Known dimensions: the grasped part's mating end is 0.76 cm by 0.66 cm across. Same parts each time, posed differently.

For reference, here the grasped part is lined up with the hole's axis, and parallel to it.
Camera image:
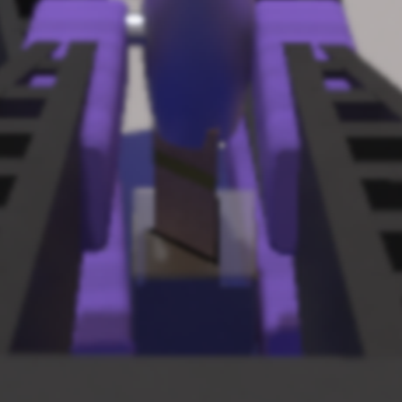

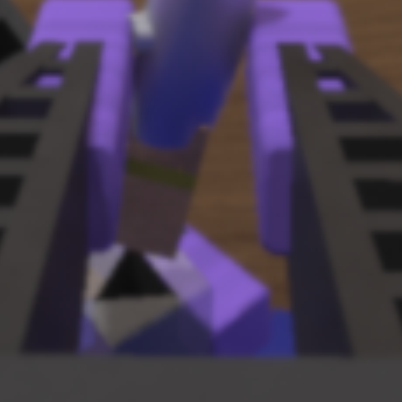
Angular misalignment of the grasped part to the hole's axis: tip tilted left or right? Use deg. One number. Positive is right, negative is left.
-10
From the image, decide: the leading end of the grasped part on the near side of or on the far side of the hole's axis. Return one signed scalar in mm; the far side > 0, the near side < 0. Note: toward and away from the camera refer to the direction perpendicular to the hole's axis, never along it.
-2.0
